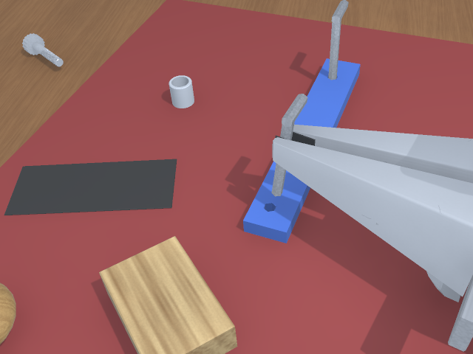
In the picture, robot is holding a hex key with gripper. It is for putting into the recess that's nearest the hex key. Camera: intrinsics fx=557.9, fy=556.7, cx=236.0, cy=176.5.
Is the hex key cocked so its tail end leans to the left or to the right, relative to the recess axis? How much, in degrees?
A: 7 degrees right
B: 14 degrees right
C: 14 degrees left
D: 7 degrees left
A

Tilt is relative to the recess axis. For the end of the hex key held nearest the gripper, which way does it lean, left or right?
right

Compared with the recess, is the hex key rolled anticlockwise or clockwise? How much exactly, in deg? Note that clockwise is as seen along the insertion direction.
Hard to tell from this view: somewhere between 13 degrees clockwise and 17 degrees anticlockwise. I'd look again from closer, or from another side.

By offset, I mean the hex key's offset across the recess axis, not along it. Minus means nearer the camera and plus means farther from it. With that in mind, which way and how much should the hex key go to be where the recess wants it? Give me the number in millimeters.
-4.3 mm

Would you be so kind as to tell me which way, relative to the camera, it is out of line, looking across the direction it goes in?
Away from the camera

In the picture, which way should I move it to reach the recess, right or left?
left
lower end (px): (276, 193)
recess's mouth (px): (269, 206)
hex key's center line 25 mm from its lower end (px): (282, 156)
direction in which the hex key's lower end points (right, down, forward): [-0.06, 0.70, 0.71]
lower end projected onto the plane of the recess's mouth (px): (277, 200)
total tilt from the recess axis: 7 degrees
